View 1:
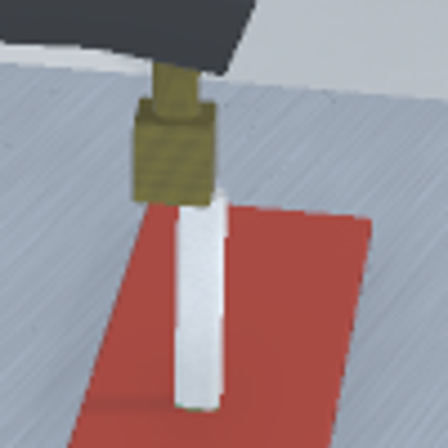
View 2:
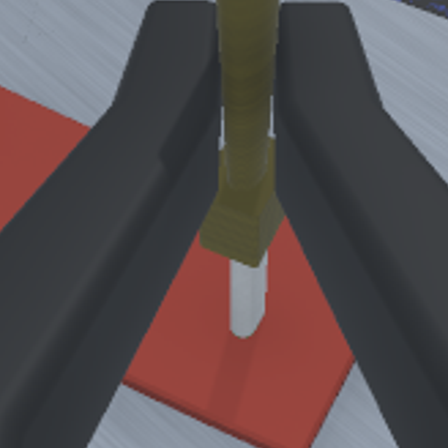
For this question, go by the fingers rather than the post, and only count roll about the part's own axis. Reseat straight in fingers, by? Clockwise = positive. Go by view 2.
-24°
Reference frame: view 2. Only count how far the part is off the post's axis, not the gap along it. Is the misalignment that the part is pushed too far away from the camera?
No
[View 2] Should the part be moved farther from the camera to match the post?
Yes
